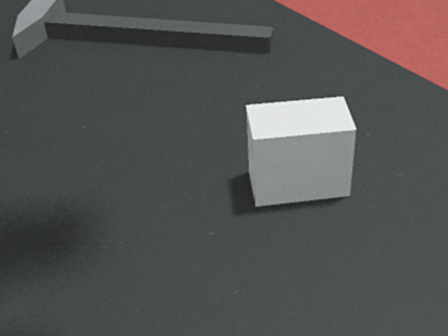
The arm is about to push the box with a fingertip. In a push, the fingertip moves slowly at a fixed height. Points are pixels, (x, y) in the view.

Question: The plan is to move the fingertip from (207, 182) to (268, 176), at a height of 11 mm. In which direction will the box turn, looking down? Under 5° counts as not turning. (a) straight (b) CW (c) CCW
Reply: a
